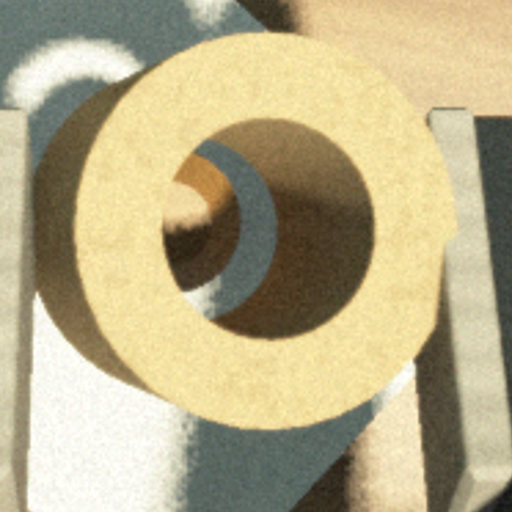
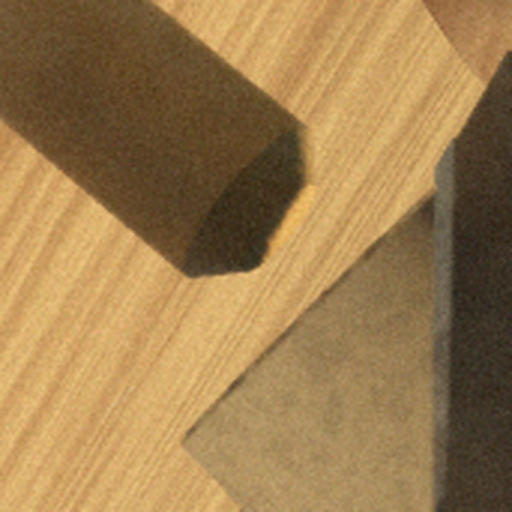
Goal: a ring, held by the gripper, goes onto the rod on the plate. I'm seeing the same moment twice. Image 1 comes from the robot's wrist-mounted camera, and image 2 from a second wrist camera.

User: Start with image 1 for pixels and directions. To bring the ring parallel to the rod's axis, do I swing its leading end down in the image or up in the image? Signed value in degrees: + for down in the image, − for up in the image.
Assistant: -4.0
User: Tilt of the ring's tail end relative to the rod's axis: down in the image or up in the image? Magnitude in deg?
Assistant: Up, 4.0°
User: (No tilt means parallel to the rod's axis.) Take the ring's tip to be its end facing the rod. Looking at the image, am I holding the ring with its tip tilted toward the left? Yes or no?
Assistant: Yes
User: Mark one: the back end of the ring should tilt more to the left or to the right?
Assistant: left
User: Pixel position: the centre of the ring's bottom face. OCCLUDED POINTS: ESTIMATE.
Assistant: (187,228)
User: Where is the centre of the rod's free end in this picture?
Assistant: (169,224)
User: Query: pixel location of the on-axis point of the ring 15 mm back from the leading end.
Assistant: (252,228)
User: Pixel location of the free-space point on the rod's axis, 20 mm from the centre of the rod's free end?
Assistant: (176,250)
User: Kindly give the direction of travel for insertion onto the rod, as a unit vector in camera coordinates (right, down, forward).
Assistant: [0.00, 0.04, 1.00]
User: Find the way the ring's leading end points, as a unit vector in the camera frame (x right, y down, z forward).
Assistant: [-0.20, 0.11, 0.97]
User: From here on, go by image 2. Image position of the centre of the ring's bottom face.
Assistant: (330,292)
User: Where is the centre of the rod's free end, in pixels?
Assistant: (279,228)
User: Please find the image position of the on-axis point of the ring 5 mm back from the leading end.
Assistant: (405,369)
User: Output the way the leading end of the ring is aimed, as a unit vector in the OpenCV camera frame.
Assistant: [-0.70, -0.71, 0.05]
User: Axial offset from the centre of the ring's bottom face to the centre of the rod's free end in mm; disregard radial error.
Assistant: 3.7 mm
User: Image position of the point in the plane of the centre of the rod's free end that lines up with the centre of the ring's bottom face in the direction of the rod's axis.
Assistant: (271,243)
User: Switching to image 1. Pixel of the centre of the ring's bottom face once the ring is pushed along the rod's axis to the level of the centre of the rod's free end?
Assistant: (186,224)
